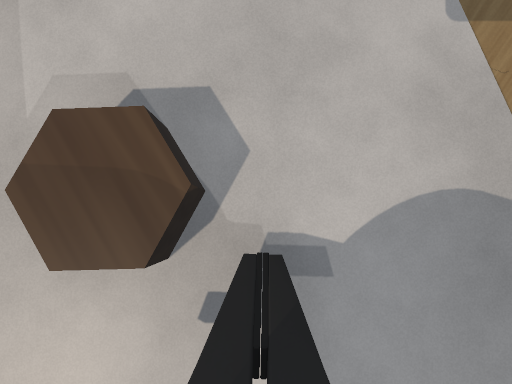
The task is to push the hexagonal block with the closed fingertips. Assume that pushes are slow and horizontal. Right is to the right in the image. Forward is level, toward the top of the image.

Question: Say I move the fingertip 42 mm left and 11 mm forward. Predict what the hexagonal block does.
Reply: It slides, and turns clockwise by about 15° (seen from above).

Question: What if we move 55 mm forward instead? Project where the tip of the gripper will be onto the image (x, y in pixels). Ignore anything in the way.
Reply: (262, 115)

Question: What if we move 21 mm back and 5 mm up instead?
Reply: (262, 336)
